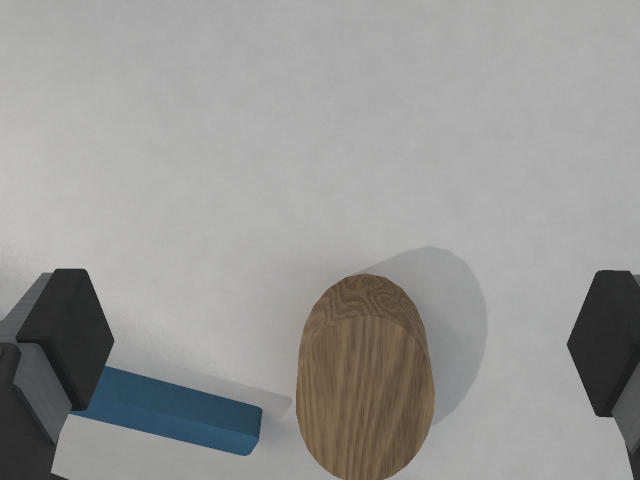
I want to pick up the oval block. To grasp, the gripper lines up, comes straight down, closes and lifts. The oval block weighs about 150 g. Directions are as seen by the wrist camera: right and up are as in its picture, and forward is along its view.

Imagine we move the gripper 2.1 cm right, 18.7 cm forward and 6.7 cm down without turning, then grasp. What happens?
It's held firmly, and lifts cleanly.

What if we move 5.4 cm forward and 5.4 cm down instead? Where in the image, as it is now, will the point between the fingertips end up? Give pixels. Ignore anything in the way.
[331, 461]

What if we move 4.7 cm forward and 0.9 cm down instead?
[332, 318]

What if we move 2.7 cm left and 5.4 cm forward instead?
[245, 286]

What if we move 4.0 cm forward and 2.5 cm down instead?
[333, 377]

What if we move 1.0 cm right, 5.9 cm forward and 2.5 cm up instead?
[362, 206]

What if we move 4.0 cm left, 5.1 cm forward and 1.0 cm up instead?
[198, 252]

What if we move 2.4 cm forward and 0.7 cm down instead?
[334, 322]

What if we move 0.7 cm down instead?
[337, 342]
